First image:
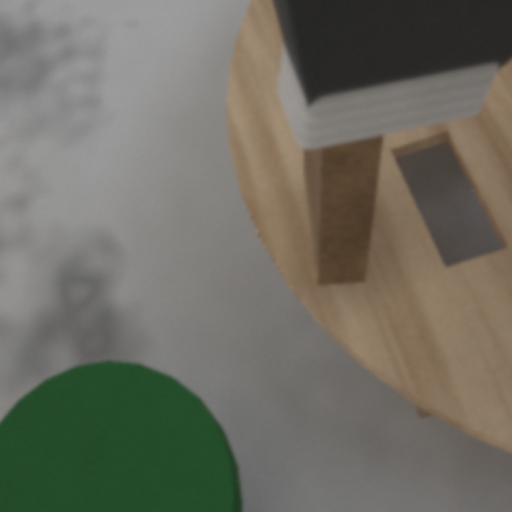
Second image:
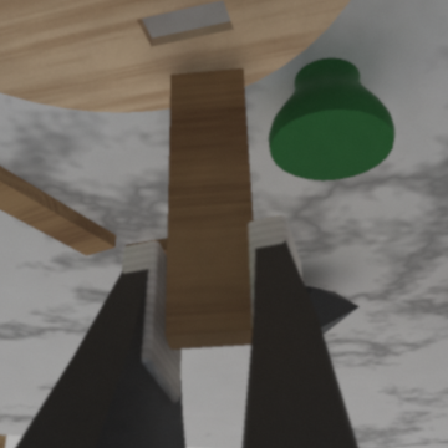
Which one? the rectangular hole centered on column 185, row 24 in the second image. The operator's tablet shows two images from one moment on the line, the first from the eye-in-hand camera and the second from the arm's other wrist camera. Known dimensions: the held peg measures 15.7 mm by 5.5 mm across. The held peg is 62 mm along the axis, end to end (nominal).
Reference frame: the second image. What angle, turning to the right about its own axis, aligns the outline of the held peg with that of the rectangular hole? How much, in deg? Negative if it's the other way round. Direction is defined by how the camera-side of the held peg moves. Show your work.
Across its tip, its midline runs from (172, 84) to (244, 78)
Matched to the rectangular hole, that would run from (174, 89) to (243, 72)
So it's rolled about 12° to the right
Final answer: -12

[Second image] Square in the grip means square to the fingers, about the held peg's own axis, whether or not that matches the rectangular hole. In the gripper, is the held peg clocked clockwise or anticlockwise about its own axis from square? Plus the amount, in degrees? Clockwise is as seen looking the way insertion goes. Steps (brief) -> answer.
Across its tip, its midline runs from (172, 84) to (244, 78)
Square in the fingers, that would run from (174, 89) to (243, 72)
So it's rolled about 11° clockwise
Final answer: 11° clockwise

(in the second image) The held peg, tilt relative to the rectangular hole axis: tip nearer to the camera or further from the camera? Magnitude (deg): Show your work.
Tip at (208, 81)
50 mm back along its center line: (212, 277)
If it were straight, that would be at (201, 294)
The difference has a component of 15.0 px nearer to the camera
At about 2.13 px/mm, that's 15.0 / 2.13 = 7.0 mm
Its back end leans asin(7.0 / 50) = 8° that way, so its tip points further from the camera
Final answer: 8° further

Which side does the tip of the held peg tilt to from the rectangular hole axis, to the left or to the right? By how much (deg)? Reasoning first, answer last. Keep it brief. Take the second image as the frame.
Tip at (208, 81)
50 mm back along its center line: (212, 277)
If it were straight, that would be at (201, 294)
The difference has a component of 9.2 px to the right
At about 5.51 px/mm, that's 9.2 / 5.51 = 1.7 mm
Its back end leans asin(1.7 / 50) = 2° that way, so its tip points to the left
Final answer: 2° left

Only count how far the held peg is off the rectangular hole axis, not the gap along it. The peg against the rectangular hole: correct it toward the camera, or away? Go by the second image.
toward the camera

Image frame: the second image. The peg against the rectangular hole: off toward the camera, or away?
away
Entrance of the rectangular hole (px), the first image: (446, 196)
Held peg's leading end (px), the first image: (332, 224)
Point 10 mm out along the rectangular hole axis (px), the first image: (443, 152)
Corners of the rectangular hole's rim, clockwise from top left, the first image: (390, 149), (447, 130), (508, 247), (445, 267)
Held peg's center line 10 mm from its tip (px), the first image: (335, 184)
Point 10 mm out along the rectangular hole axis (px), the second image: (183, 63)
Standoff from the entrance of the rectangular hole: 2.5 mm
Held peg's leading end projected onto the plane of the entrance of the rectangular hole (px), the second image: (208, 72)
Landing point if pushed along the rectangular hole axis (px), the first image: (335, 233)

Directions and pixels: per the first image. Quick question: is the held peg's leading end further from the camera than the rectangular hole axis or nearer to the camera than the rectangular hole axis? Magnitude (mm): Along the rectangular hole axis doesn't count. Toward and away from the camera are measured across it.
3.6 mm nearer
